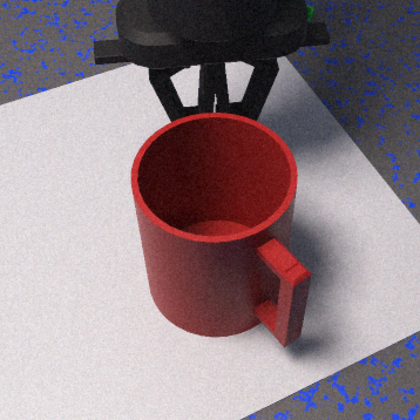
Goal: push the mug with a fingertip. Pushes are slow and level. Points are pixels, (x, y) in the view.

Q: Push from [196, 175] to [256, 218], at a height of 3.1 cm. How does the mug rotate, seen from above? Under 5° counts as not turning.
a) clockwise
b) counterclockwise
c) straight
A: a
